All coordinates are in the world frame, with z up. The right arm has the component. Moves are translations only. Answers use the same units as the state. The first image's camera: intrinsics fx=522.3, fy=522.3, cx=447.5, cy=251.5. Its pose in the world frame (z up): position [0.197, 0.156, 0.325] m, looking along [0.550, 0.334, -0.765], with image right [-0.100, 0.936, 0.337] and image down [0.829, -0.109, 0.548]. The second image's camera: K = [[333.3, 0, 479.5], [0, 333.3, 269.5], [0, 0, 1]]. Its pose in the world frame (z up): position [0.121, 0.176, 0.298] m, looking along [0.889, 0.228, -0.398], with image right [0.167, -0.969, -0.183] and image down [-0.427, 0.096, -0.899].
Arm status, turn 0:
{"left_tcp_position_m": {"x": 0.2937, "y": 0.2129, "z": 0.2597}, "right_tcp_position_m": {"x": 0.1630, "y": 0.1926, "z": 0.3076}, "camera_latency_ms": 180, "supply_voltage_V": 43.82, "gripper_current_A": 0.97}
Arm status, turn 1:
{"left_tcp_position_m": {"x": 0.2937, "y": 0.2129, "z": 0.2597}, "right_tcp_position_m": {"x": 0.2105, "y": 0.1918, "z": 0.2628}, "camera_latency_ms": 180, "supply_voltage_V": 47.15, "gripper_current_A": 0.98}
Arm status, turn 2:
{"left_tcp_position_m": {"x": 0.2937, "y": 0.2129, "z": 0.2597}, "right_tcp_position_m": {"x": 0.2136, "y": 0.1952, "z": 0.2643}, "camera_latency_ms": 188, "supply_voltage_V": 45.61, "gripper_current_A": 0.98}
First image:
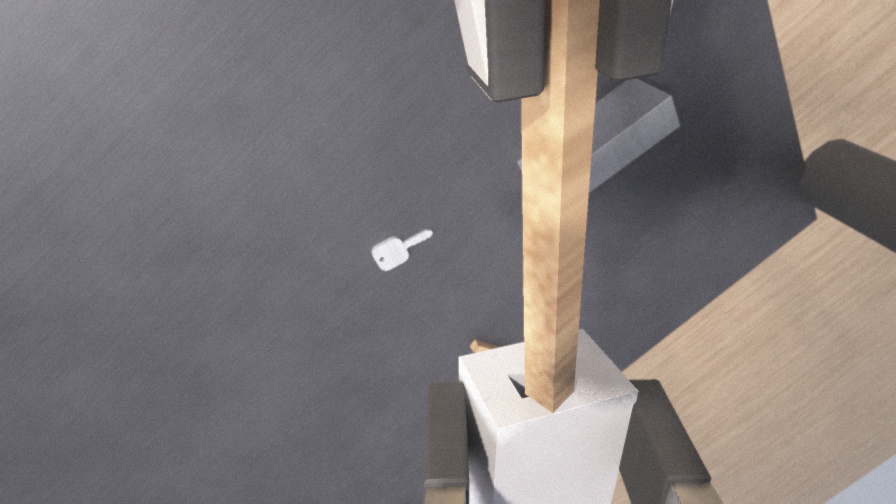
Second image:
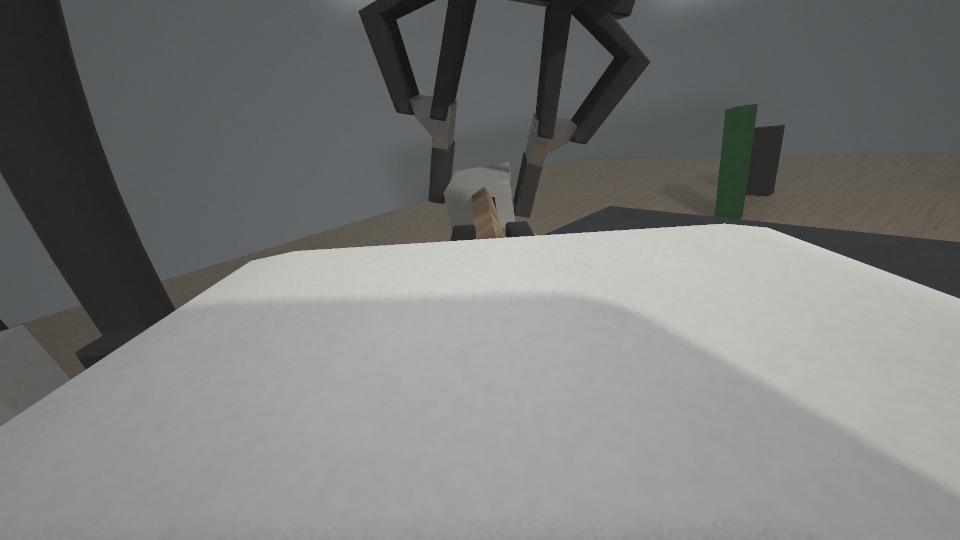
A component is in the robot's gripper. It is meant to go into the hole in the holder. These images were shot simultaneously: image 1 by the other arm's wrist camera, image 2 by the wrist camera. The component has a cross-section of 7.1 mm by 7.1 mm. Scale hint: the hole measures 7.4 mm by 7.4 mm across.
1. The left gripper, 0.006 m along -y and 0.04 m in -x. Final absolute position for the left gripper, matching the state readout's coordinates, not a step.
{"x": 0.2537, "y": 0.2069, "z": 0.2597}
